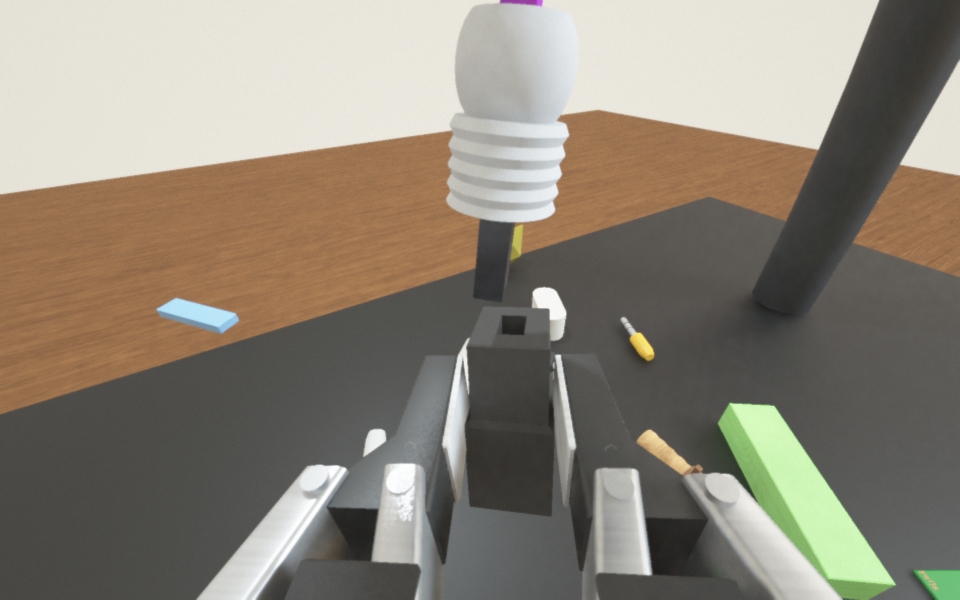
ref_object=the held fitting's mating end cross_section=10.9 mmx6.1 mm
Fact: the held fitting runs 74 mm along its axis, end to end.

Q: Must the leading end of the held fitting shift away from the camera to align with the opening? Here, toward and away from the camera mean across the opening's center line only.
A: yes

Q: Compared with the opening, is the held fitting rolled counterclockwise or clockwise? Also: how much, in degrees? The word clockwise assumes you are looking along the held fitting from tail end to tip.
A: 0 degrees

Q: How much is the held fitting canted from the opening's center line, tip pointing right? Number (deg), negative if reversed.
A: -8

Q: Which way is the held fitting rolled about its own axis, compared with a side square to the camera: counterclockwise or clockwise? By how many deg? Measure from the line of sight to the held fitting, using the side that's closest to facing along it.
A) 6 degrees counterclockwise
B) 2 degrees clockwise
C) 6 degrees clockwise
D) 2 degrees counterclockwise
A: C

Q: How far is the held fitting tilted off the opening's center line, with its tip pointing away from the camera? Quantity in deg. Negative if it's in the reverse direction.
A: 9

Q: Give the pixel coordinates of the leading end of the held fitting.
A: (491, 289)

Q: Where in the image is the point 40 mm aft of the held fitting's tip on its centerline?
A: (514, 77)

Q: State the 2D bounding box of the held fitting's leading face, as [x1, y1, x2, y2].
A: [473, 277, 506, 302]

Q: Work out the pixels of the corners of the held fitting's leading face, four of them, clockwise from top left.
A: (482, 277), (506, 280), (501, 302), (473, 298)

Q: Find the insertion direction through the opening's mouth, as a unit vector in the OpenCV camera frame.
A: [0.04, 0.93, 0.35]

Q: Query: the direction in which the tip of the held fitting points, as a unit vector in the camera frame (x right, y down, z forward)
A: [-0.08, 0.86, 0.50]

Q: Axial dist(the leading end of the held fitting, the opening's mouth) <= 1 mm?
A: no

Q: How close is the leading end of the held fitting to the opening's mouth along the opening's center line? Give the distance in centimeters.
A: 1.17 cm

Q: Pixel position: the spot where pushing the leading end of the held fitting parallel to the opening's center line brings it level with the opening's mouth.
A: (492, 336)

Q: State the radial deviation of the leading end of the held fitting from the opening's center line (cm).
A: 0.81 cm
